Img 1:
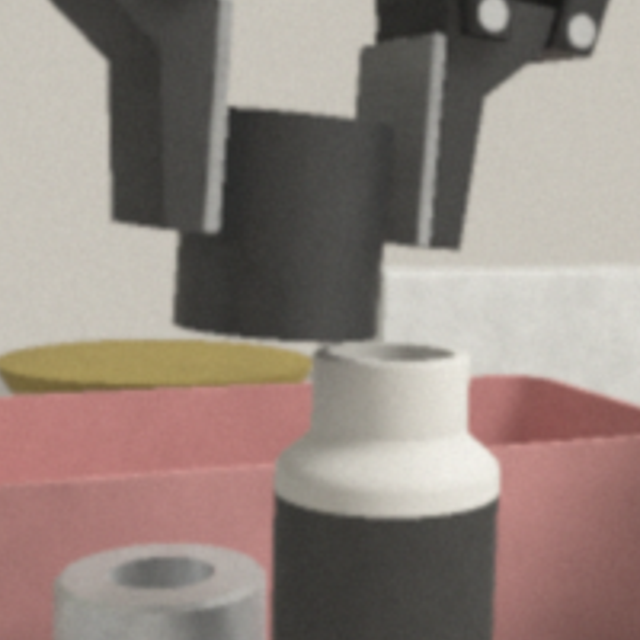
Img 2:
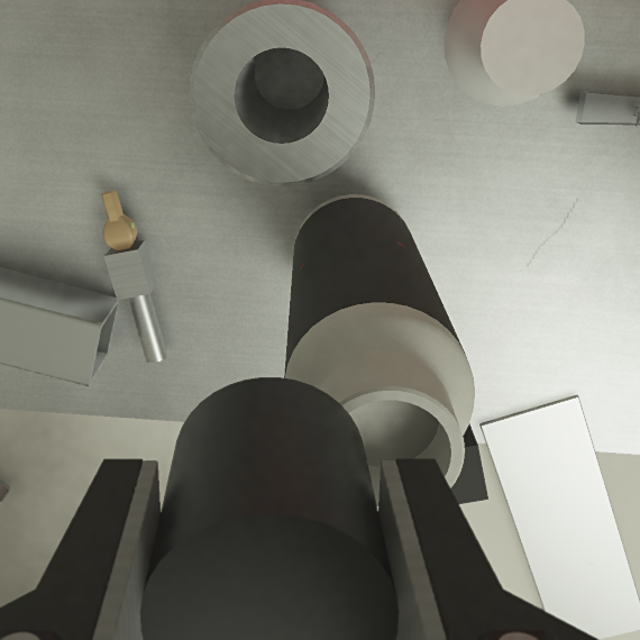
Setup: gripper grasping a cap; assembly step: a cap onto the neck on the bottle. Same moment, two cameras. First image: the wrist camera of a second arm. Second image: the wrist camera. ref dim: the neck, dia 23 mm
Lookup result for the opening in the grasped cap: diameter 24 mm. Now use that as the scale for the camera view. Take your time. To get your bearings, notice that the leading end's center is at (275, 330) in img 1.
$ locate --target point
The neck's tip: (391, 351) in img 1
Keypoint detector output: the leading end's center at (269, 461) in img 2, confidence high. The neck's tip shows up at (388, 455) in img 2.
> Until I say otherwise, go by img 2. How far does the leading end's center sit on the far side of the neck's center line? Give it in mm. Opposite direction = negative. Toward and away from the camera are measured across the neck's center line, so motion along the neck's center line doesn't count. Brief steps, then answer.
Img 2: leading end at (269, 461), neck at (388, 455)
Img 1: leading end at (275, 330), neck at (391, 351)
Let g be the gap along the axis, d the offset away from img 2's camera, and s the offset to the right in img 2
s ≈ -17.9 mm
In img 2 it looks -1.4 mm out along the axis: 0.57 g + 0.82 d + 0.11 s = -1.4
In img 1 it looks 2.5 mm out along the axis: 0.99 g - 0.12 d + 0.07 s = 2.5
Solving: g = 3.6 mm, d = -1.8 mm
Final answer: -1.8
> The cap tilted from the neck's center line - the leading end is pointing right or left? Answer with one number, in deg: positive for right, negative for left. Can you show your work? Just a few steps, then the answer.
Leading end at (269, 461)
20 mm back along its center line: (269, 558)
If it were straight, that would be at (260, 559)
The difference has a component of 9.1 px right
At about 8.16 px/mm, that's 9.1 / 8.16 = 1.1 mm
Its tail end leans asin(1.1 / 20) = 3° that way, so its leading end points left
Final answer: -3
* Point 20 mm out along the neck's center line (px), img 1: (395, 216)
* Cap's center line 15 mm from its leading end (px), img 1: (283, 223)
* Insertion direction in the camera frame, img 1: [-0.04, 0.99, 0.10]
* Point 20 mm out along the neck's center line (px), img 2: (405, 548)
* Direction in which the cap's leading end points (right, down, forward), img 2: [0.00, -0.29, 0.96]
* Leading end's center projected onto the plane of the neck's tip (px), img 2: (270, 447)
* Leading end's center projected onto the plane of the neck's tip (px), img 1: (275, 356)
